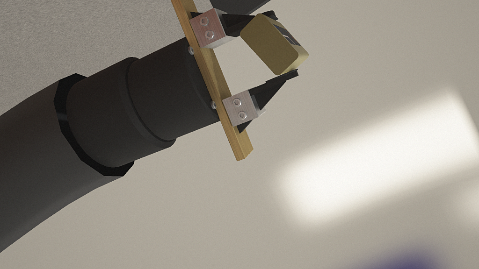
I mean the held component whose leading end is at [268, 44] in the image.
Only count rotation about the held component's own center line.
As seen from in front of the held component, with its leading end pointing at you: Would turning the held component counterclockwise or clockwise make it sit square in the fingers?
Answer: clockwise

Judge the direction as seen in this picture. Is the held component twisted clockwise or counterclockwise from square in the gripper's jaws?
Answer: counterclockwise

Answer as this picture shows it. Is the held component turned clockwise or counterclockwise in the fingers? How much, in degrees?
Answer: counterclockwise, 21°

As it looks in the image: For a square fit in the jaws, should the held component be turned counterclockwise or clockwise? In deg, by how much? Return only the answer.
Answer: clockwise, 21°
